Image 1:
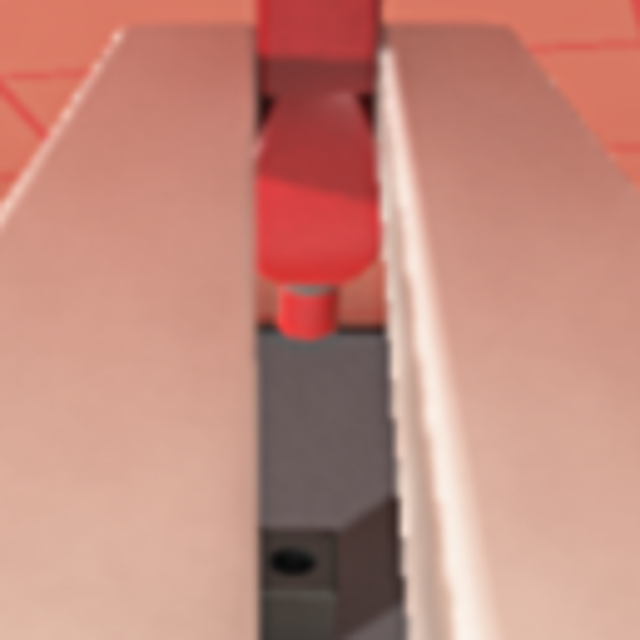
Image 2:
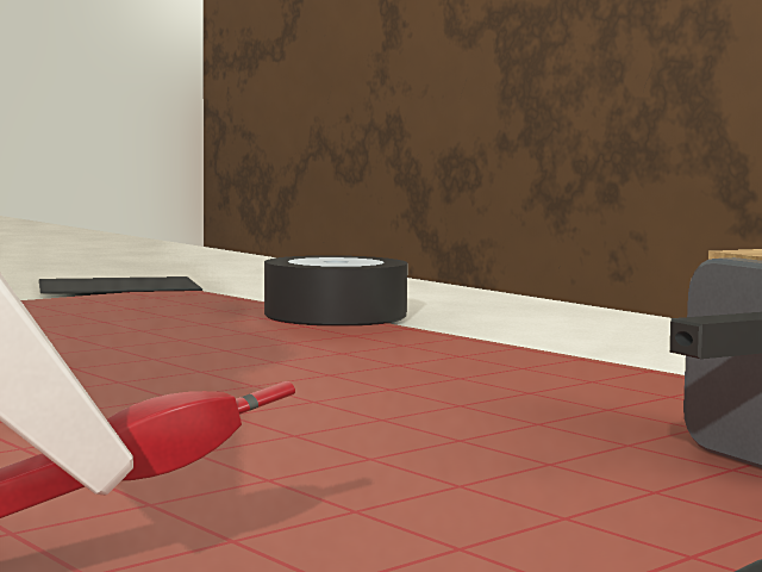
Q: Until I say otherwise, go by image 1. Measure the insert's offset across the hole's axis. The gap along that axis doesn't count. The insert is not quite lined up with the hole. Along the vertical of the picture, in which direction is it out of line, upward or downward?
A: Upward

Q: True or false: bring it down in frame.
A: True

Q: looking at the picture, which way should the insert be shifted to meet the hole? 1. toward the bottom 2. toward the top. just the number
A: 1

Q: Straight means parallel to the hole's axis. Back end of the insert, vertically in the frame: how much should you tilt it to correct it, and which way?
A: 14°, down

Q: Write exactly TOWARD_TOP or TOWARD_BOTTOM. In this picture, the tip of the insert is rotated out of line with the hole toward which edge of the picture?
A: TOWARD_BOTTOM

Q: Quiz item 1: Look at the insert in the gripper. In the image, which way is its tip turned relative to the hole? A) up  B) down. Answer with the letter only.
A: B
